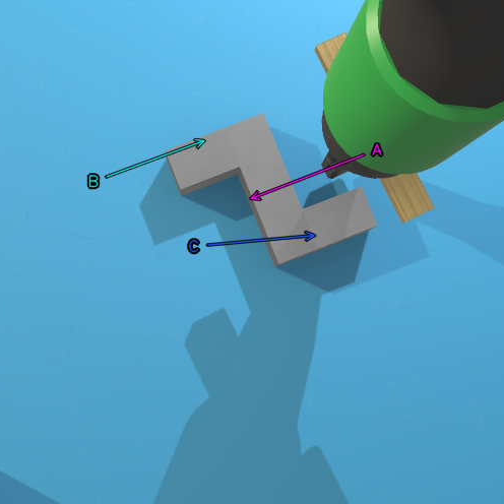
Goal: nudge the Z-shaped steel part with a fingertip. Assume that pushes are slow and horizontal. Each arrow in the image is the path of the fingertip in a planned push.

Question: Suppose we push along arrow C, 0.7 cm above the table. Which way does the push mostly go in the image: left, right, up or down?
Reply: right

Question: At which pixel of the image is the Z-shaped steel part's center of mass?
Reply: (269, 191)

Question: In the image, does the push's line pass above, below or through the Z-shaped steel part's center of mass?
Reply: Below it

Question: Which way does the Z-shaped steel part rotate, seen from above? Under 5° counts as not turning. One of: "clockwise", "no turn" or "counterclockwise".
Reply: counterclockwise
